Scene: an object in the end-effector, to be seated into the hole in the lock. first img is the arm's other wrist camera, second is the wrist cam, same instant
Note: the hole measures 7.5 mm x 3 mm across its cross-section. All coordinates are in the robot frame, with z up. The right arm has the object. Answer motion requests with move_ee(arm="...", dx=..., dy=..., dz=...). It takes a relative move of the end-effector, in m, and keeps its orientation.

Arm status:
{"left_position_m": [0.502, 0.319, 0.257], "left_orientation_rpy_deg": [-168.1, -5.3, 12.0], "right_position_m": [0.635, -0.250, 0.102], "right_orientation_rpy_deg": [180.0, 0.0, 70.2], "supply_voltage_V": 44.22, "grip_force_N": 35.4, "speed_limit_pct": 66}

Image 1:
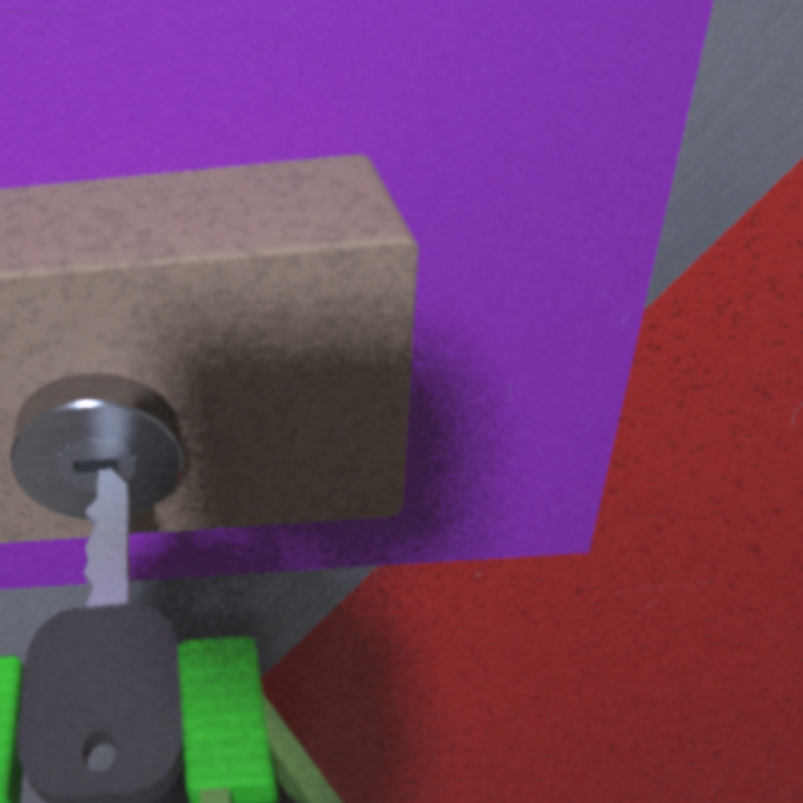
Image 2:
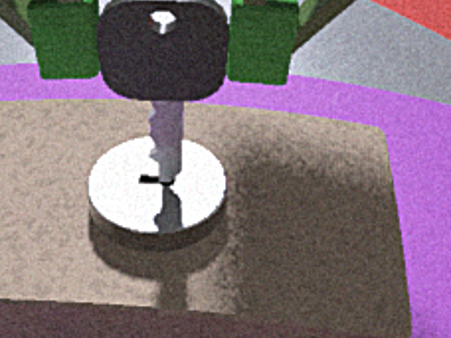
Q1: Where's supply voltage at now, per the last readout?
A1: 44.22 V
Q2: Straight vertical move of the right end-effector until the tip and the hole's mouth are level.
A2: move_ee(arm="right", dx=0.000, dy=0.000, dz=-0.001)
